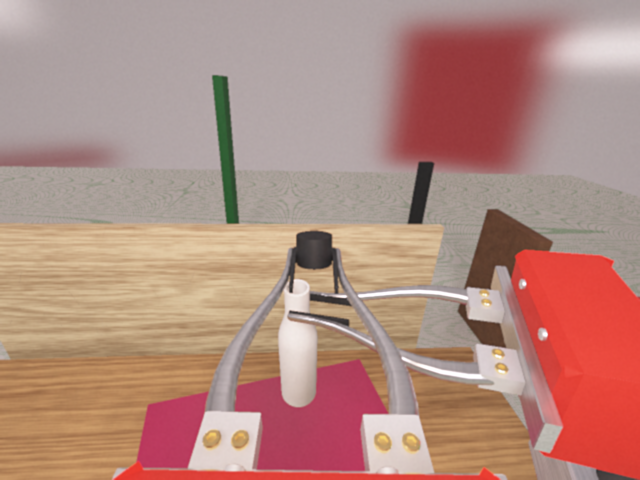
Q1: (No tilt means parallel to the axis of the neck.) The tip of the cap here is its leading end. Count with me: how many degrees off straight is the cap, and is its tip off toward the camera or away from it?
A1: 16 degrees, toward the camera.
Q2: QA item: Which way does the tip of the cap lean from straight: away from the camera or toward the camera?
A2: The tip leans 16° toward the camera.
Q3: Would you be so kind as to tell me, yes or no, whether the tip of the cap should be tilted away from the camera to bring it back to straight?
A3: Yes
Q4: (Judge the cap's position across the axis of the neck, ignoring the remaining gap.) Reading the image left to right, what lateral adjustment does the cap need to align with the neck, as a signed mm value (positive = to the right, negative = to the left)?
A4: -10 mm
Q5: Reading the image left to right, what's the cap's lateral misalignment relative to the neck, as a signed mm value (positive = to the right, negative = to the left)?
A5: +10 mm
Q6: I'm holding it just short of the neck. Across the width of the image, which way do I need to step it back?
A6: To the left.
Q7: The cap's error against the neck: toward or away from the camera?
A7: Away
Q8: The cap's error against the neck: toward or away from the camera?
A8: Away
